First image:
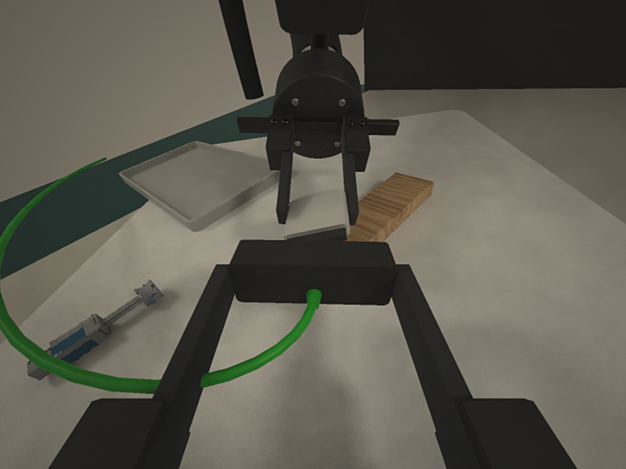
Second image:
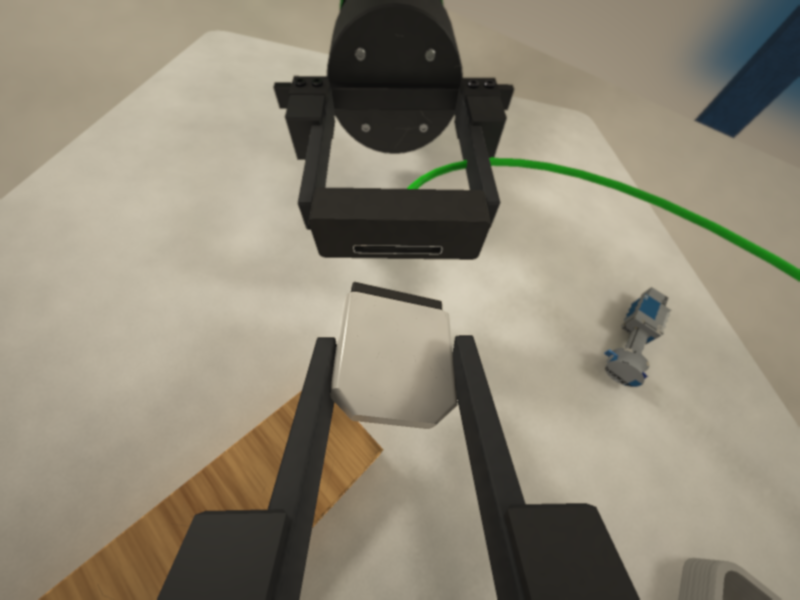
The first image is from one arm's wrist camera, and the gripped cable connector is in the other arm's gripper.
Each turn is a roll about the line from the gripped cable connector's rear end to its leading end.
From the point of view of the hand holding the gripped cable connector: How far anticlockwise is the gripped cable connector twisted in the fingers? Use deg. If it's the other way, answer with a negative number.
-18.0
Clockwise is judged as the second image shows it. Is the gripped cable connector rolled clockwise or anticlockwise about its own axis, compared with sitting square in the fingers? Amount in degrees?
18.0 deg clockwise
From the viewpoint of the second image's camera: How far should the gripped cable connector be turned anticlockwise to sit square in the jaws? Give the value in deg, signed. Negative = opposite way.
18.0
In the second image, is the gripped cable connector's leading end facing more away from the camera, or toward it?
Away
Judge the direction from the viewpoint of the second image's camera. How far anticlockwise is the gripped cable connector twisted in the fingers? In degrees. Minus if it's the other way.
-18.0
